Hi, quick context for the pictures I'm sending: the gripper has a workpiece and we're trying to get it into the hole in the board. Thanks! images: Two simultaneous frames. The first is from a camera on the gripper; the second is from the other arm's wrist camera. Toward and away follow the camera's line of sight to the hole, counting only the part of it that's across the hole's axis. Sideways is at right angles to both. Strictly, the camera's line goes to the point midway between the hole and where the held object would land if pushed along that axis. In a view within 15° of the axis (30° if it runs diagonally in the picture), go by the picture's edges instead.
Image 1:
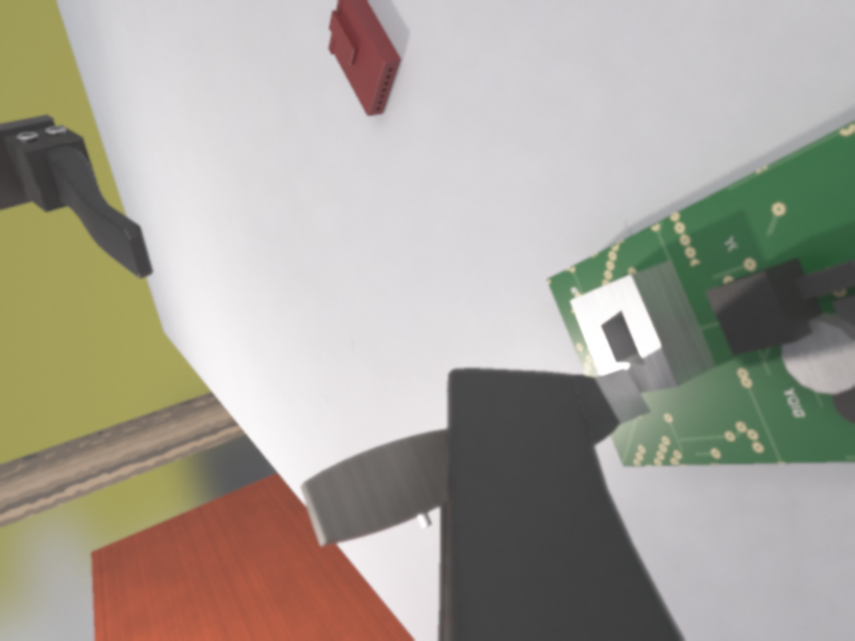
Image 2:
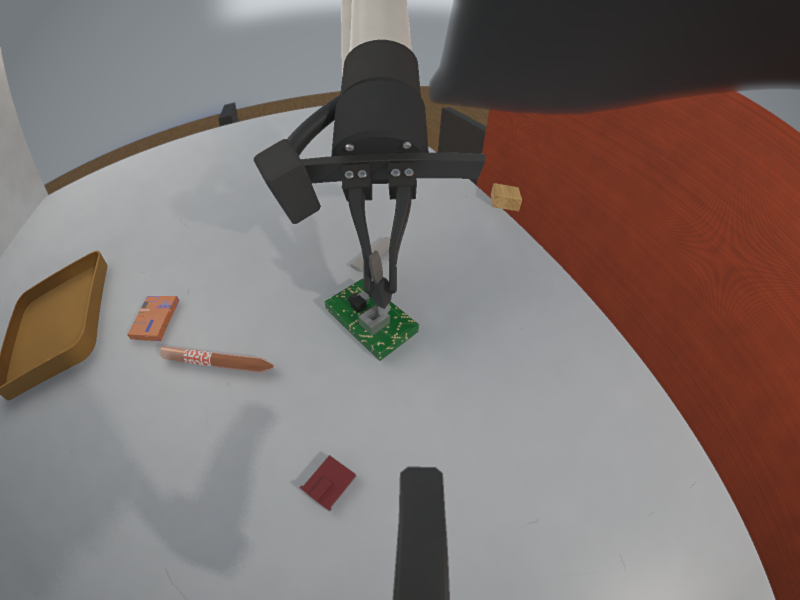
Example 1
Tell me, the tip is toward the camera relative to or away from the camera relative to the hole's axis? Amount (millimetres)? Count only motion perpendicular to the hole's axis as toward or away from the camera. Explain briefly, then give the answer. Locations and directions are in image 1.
Image 1: tip at (627, 395), hole at (619, 340)
Image 2: tip at (385, 311), hole at (374, 315)
Let g be the gap along the axis, d the offset away from image 1's camera, and s the offset downward in image 1
s ≈ 6.9 mm
In image 1 it looks 2.2 mm out along the axis: 0.74 g + 0.67 d - 0.04 s = 2.2
In image 2 it looks 2.7 mm out along the axis: 0.64 g - 0.52 d + 0.56 s = 2.7
Solving: g = 0.6 mm, d = 3.0 mm
Answer: away, 3.0 mm

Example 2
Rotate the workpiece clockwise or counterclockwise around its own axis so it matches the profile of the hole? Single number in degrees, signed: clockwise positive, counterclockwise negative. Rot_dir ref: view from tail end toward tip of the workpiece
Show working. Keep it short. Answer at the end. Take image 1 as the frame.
Across its tip, its midline runs from (615, 374) to (640, 417)
Matched to the hole, that would run from (619, 372) to (635, 419)
So it's rolled about 16° counterclockwise
Answer: 16

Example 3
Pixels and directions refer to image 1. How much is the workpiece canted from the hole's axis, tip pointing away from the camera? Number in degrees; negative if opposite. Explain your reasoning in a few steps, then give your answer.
If it were straight, the workpiece would be seen about 49° from end-on
It's seen about 42° from end-on
Its tail end leans 49 - 42 = 7° toward the camera, so its tip points away from the camera
Answer: 7

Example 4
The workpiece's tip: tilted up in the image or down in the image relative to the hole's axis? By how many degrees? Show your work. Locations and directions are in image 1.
Tip at (627, 395)
30 mm back along its center line: (446, 463)
If it were straight, that would be at (441, 488)
The difference has a component of 21.3 px up in the image
At about 9.33 px/mm, that's 21.3 / 9.33 = 2.3 mm
Its tail end leans asin(2.3 / 30) = 4° that way, so its tip points down in the image
Answer: down, 4°

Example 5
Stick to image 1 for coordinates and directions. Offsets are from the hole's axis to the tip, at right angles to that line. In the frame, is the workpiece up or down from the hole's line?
It's down from the line in the frame.

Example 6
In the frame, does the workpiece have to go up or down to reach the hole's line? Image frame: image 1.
It has to go up in the frame.
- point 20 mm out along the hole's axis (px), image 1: (500, 392)
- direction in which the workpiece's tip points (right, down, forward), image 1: [0.83, -0.18, 0.52]
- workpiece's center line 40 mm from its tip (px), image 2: (374, 261)
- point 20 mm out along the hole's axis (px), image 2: (373, 293)
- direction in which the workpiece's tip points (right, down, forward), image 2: [0.11, 0.68, 0.72]
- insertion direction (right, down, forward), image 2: [-0.03, 0.68, 0.74]
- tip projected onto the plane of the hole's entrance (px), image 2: (385, 311)
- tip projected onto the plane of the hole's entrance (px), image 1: (630, 393)
